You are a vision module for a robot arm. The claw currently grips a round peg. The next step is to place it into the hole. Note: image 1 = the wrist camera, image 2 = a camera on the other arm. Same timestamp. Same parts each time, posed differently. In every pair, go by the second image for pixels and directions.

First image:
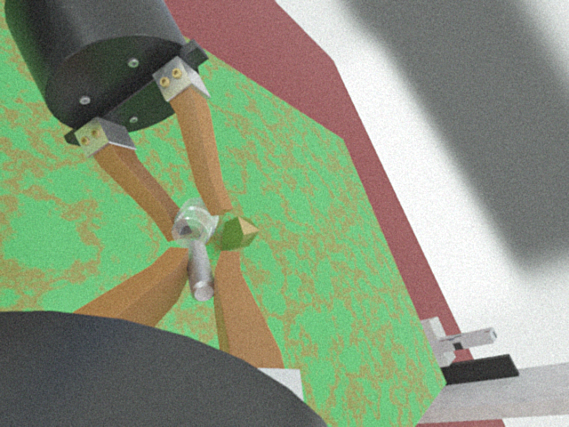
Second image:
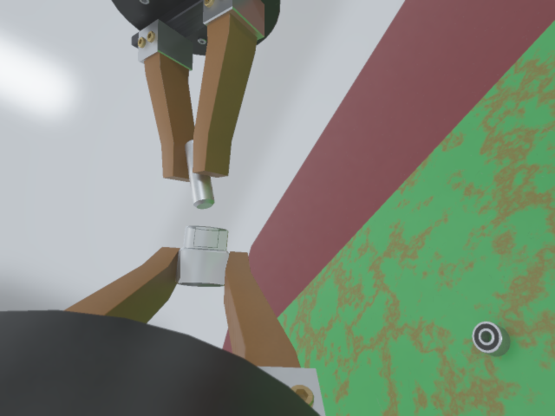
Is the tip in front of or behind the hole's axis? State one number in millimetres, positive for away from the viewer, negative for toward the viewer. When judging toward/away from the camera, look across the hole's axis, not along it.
4.0
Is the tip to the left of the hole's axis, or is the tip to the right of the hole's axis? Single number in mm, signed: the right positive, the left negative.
-2.3
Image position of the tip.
(204, 206)

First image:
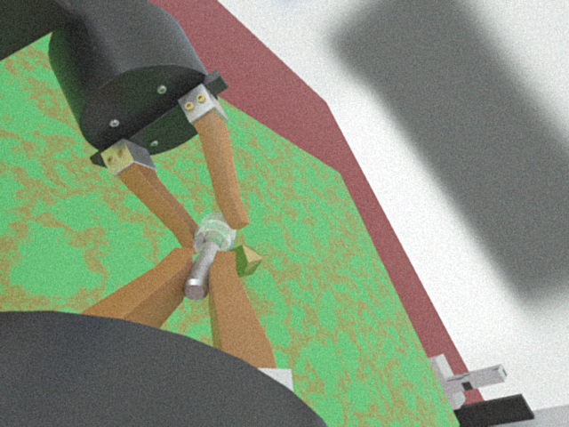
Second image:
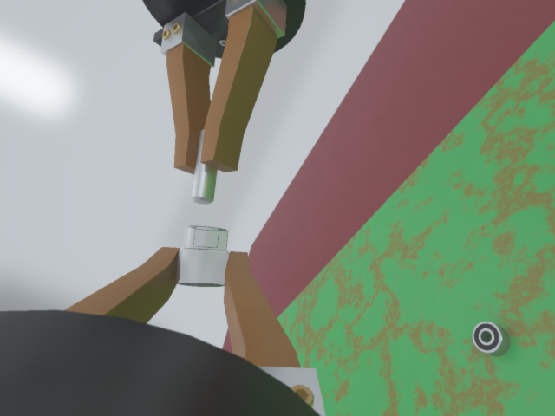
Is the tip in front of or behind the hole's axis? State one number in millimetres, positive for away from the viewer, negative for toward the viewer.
-1.0
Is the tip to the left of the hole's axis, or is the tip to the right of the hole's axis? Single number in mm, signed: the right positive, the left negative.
-3.5
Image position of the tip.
(202, 202)
